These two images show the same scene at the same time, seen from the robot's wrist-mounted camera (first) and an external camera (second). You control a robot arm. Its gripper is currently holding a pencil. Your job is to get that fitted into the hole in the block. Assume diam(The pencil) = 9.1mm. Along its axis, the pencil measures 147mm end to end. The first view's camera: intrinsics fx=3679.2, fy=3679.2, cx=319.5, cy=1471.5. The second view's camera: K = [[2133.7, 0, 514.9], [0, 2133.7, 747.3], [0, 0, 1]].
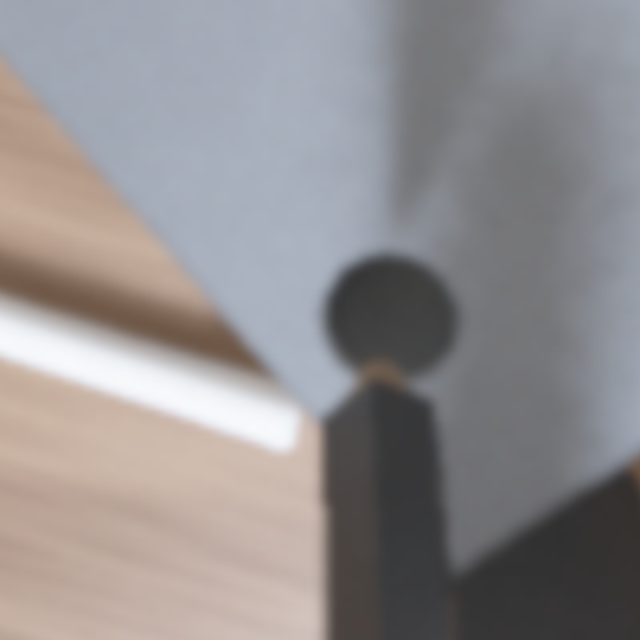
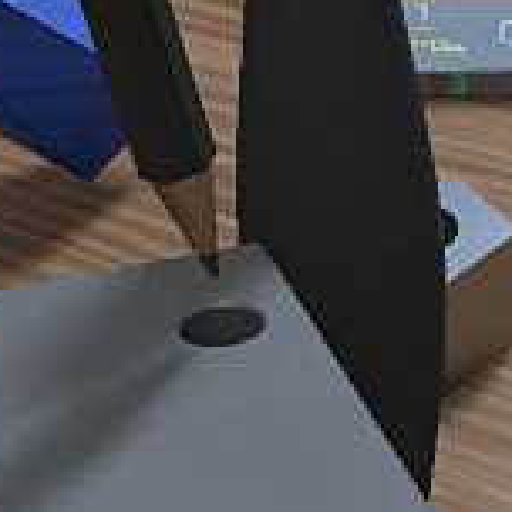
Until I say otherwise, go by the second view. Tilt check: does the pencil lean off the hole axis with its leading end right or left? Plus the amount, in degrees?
10 degrees right

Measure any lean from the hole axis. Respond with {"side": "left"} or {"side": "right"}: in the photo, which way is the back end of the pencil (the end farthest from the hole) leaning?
{"side": "left"}

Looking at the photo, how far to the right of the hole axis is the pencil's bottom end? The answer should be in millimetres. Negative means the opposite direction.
0

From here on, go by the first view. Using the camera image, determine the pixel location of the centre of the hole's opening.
[390, 320]

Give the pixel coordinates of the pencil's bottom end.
[378, 359]

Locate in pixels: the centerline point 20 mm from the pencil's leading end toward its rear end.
[383, 475]

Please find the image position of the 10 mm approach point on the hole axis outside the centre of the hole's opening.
[370, 385]

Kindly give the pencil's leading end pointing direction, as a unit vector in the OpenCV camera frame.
[0.00, -0.63, 0.78]

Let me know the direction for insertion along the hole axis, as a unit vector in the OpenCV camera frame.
[0.15, -0.68, 0.71]

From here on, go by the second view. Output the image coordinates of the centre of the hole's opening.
[221, 324]

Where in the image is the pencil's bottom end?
[215, 276]

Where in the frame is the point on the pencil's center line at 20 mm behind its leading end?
[161, 113]

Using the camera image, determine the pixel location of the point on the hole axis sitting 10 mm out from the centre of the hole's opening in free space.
[211, 245]

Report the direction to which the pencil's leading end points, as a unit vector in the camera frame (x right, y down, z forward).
[0.20, 0.74, 0.65]

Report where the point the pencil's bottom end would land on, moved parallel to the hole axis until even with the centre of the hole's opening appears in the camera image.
[220, 324]

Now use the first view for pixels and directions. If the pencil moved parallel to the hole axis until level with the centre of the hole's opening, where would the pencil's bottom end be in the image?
[390, 320]

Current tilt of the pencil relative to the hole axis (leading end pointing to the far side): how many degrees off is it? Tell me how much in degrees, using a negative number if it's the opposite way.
7
